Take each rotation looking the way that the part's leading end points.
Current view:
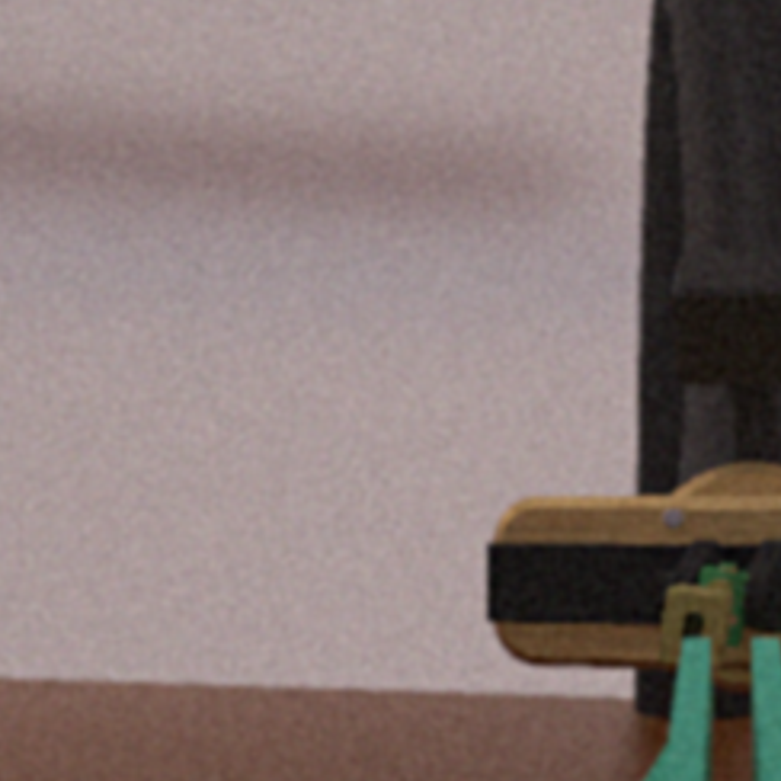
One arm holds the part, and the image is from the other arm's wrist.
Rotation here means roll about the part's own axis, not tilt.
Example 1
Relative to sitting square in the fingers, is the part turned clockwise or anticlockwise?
Anticlockwise
